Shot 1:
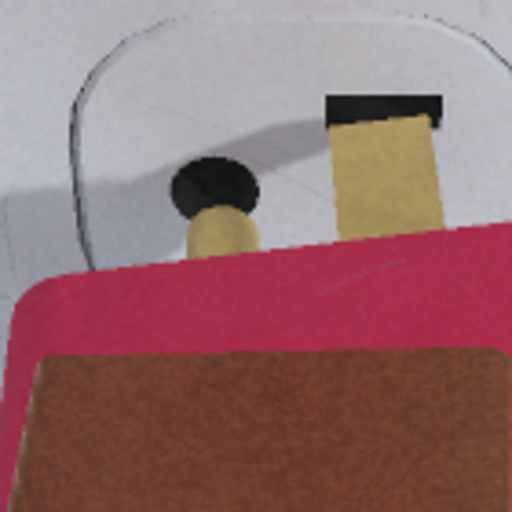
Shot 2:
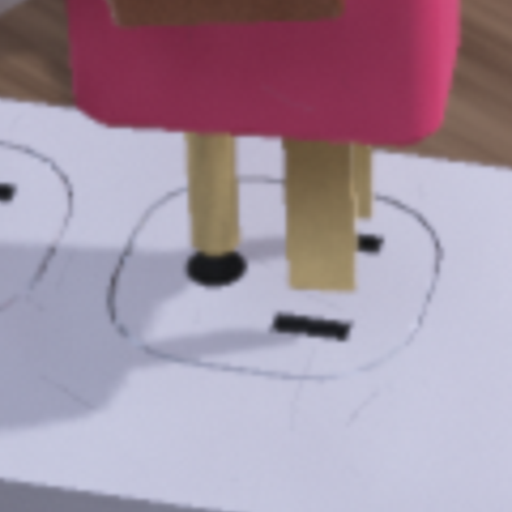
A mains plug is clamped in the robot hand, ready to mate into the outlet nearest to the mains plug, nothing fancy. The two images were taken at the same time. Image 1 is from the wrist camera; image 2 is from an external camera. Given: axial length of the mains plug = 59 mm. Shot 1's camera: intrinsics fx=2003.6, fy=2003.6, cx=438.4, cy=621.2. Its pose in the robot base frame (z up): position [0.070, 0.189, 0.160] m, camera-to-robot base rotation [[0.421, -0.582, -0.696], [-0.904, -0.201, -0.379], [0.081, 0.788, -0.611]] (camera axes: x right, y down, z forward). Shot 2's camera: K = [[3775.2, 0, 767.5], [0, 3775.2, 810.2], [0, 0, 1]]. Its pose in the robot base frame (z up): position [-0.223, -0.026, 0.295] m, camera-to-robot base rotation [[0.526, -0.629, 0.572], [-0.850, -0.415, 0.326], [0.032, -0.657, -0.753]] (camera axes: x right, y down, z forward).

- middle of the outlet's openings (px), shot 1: (303, 191)
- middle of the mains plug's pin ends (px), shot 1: (311, 223)
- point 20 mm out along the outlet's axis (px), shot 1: (317, 409)
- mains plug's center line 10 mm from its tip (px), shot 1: (317, 312)
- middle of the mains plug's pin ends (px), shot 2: (277, 248)
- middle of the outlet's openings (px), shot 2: (275, 275)
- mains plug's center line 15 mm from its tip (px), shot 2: (271, 110)
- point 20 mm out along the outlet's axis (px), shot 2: (261, 108)
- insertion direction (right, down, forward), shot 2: [-0.03, 0.66, 0.75]
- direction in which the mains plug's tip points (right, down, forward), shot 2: [-0.05, 0.75, 0.66]
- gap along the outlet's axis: 3.3 mm
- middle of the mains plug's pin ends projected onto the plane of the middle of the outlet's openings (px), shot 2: (279, 275)
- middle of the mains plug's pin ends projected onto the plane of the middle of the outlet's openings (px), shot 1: (309, 189)

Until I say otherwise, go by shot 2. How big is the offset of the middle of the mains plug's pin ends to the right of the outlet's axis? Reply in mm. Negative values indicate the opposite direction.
+0.4

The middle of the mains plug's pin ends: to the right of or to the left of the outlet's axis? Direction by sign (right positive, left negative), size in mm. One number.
+0.4

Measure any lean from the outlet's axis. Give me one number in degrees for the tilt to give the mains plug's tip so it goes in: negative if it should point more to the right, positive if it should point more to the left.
-2.2°

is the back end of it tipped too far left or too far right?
right

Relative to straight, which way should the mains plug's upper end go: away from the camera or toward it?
Its upper end should go toward the camera.

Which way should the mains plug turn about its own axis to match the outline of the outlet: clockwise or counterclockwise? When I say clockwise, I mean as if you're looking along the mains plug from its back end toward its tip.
clockwise

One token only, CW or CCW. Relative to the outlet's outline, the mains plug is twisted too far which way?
CCW
